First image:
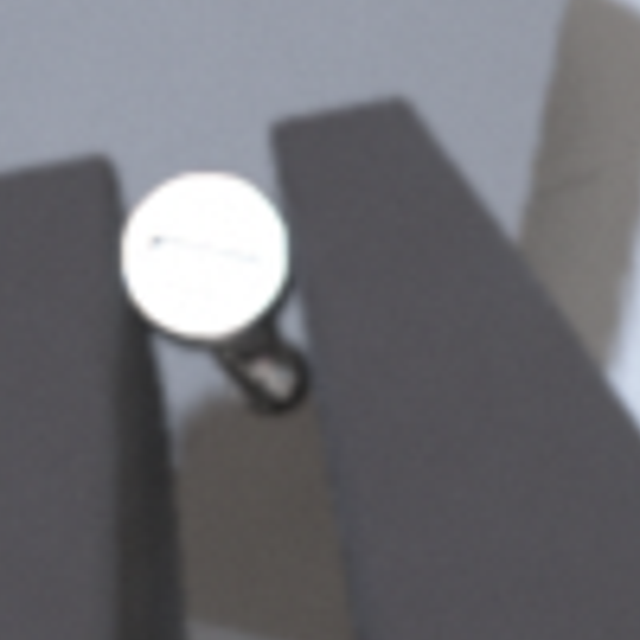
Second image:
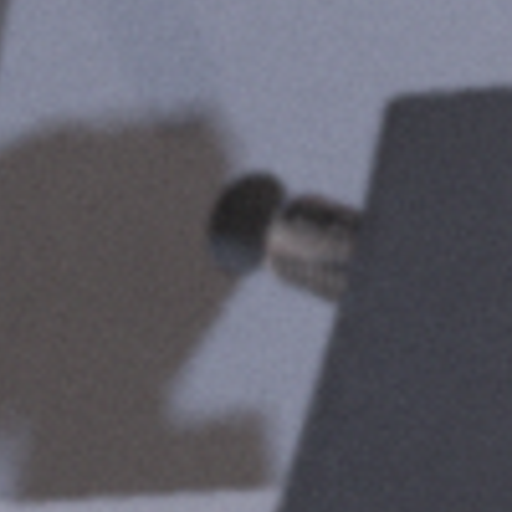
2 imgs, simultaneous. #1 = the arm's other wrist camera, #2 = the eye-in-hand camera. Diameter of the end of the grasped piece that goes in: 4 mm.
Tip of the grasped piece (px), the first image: (259, 371)
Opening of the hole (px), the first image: (272, 376)
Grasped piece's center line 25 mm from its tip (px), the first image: (209, 265)
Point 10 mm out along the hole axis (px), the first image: (261, 339)
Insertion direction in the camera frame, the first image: [0.16, 0.30, 0.94]
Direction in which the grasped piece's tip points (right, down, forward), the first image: [0.19, 0.29, 0.94]
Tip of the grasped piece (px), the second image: (298, 238)
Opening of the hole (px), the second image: (249, 223)
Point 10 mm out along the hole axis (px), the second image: (416, 295)
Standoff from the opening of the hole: 3.5 mm
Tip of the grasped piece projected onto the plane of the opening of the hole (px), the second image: (242, 214)
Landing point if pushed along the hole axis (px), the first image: (263, 383)
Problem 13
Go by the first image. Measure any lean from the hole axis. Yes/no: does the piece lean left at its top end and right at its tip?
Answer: yes
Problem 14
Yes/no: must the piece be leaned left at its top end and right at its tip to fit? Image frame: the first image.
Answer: no
